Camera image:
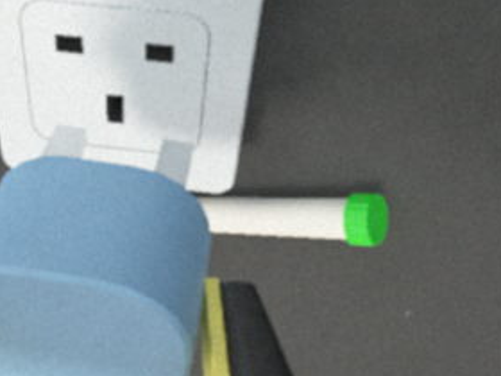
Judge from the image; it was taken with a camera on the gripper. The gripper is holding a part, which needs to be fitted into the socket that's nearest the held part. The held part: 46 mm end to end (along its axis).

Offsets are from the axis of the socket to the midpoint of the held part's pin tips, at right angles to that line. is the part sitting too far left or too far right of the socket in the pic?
too far right
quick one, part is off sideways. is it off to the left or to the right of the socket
to the right
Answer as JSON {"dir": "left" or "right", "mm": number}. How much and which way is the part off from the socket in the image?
{"dir": "right", "mm": 8.4}
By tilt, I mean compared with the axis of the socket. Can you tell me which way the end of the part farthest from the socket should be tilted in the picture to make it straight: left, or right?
Right
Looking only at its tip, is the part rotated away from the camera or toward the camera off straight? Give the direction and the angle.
Toward the camera, 2.2°
